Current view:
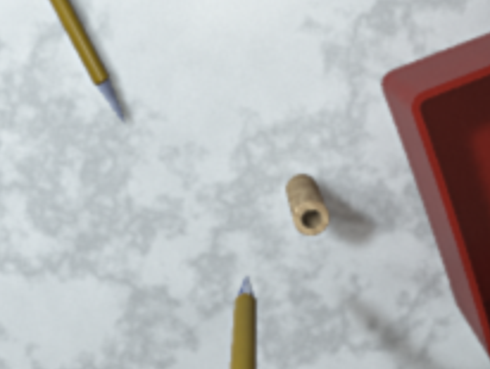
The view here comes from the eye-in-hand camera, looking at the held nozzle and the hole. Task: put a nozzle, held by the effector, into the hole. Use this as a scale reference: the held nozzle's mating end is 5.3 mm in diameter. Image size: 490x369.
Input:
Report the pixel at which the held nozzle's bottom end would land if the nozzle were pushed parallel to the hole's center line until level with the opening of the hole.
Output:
(245, 249)
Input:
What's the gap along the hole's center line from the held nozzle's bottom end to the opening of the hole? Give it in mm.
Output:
22 mm
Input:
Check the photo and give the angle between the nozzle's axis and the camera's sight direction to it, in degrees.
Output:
25 degrees
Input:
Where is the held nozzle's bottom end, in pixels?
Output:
(246, 277)
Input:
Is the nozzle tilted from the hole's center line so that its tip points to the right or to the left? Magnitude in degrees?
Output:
right, 2 degrees
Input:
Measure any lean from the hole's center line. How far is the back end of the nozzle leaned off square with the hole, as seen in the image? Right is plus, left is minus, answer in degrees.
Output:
-2°
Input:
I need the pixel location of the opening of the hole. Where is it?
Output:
(311, 219)
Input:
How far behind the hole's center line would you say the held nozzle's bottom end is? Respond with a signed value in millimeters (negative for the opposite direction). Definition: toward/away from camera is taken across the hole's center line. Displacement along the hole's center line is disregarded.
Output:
6
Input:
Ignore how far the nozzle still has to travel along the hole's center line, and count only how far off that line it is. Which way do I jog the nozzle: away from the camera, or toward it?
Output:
toward
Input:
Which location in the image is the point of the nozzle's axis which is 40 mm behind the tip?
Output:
(244, 348)
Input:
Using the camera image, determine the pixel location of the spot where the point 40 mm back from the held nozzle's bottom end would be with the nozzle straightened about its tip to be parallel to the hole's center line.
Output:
(250, 345)
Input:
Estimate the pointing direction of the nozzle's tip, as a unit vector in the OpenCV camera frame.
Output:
[0.03, -0.39, 0.92]
